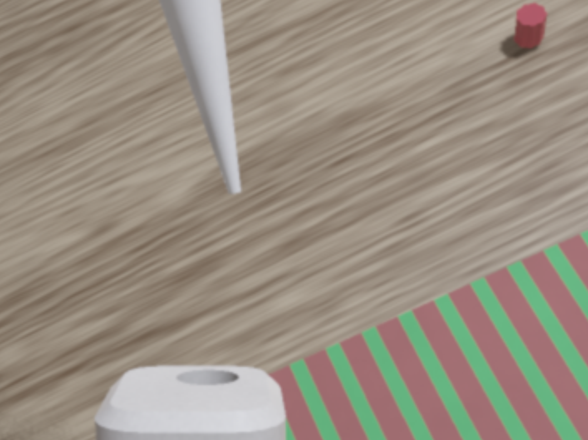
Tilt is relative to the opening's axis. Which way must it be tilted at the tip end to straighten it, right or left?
left
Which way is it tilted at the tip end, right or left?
right
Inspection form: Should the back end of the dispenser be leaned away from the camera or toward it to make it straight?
The back end should be leaned 3° away from the camera.
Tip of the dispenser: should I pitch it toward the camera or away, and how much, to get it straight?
Toward, 3°
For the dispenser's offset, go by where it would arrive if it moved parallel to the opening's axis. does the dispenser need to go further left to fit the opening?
yes
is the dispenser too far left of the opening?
no
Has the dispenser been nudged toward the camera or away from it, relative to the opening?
Toward it
